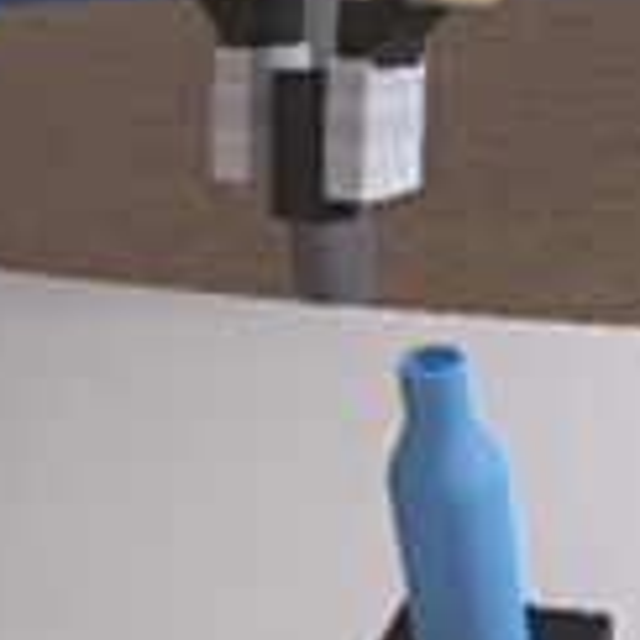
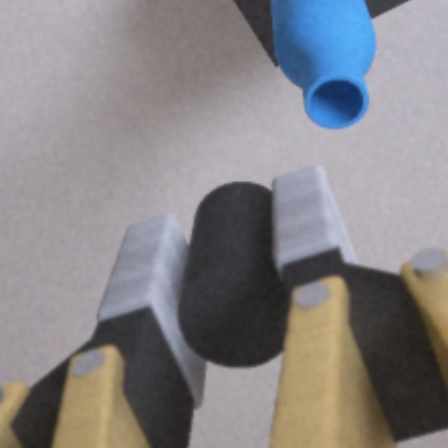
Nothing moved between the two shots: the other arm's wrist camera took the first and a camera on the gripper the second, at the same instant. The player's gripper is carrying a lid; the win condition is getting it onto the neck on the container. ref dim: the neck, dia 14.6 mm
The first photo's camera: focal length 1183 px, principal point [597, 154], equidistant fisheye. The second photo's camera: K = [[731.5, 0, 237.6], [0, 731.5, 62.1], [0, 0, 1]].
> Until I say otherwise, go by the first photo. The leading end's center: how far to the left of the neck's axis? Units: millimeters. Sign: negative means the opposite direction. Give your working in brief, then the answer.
Leading end at [314, 214], neck at [430, 358]
Gap along the axis ≈ 30.3 mm
Pushed straight on, it lands at [334, 345]
Its miss has a component of 92.9 px to the left
Scale that way ≈ 4.73 px/mm
Offset = 92.9 / 4.73 = 19.6 mm
=> 19.6

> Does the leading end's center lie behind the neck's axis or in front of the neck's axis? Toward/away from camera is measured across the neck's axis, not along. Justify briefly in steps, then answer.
The first photo: leading end at [314, 214], neck at [430, 358]
The second photo: leading end at [242, 224], neck at [336, 102]
Let g be the gap along the axis, d the offset away from the first photo's camera, and s the offset to the right in the first photo
s ≈ -19.6 mm
In the first photo it looks 32.1 mm out along the axis: 0.89 g + 0.46 d + 0.02 s = 32.1
In the second photo it looks 19.7 mm out along the axis: 0.52 g - 0.62 d - 0.58 s = 19.7
Solving: g = 30.3 mm, d = 12.0 mm
=> Behind

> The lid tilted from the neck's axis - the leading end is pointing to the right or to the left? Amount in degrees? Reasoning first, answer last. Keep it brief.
Leading end at [314, 214]
20 mm back along its center line: [316, 117]
If it were straight, that would be at [301, 120]
The difference has a component of 15.0 px to the right
At about 4.93 px/mm, that's 15.0 / 4.93 = 3.0 mm
Its tail end leans asin(3.0 / 20) = 9° that way, so its leading end points to the left
=> 9° left

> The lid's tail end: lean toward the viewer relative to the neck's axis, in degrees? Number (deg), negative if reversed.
-7
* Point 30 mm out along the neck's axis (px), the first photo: [414, 223]
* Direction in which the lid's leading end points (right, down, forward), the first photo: [-0.06, 0.98, 0.16]
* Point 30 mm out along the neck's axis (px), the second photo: [353, 184]
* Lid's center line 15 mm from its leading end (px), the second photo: [240, 267]
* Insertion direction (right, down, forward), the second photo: [0.01, -0.47, 0.89]
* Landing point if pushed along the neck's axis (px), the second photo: [243, 138]

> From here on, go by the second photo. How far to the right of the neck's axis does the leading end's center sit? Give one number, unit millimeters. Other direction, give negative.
-21.9

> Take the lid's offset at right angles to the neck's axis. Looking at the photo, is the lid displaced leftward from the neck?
Yes
